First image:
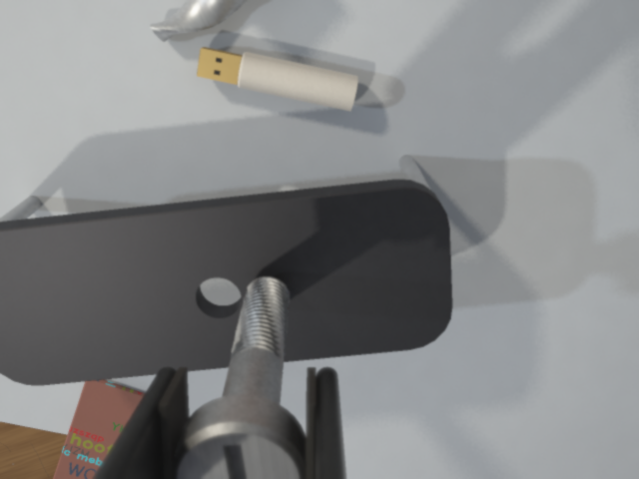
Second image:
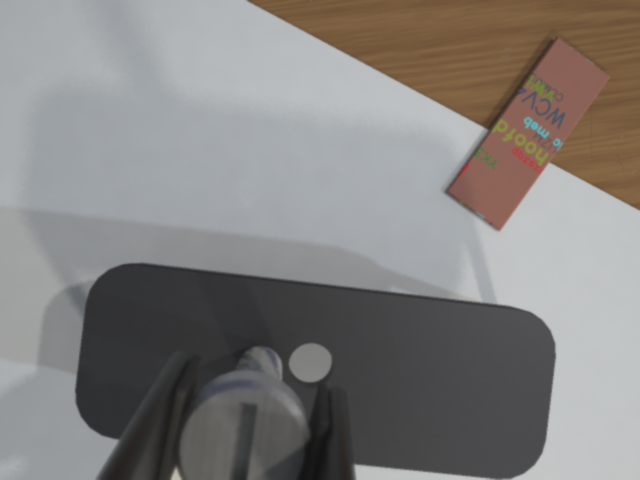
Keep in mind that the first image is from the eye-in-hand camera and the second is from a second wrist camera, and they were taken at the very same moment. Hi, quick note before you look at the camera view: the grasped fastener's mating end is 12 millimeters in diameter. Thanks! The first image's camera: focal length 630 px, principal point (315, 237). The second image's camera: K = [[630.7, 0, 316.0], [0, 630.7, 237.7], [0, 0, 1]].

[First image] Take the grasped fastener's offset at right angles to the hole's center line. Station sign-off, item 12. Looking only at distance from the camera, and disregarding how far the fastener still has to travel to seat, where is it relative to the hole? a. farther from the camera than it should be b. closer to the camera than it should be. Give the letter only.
b

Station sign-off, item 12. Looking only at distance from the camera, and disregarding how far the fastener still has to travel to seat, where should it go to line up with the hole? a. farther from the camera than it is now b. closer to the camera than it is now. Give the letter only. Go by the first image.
a

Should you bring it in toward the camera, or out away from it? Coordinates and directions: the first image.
Out away from it

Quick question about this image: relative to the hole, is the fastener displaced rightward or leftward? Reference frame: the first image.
It's displaced rightward.

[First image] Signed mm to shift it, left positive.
12.7 mm
